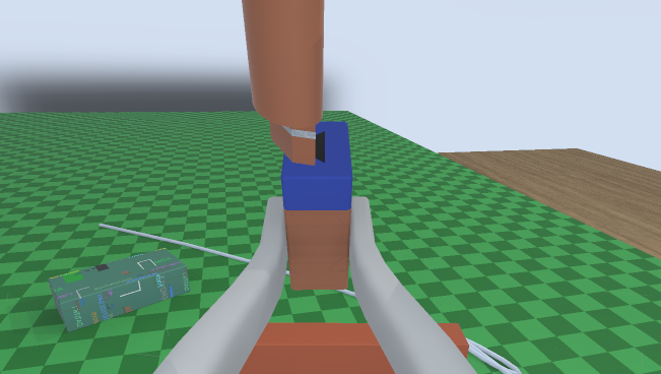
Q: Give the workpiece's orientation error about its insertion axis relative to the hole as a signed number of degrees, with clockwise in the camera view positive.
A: -29°
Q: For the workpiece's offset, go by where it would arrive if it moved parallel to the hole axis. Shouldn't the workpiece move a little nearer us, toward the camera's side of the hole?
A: No
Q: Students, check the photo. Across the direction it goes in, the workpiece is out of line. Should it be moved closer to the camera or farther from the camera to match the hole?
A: Farther
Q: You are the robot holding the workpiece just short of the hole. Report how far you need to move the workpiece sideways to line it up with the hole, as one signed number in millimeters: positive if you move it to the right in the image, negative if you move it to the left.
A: +5.1 mm
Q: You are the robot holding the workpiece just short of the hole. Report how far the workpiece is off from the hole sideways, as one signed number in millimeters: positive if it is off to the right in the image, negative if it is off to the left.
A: -5.1 mm
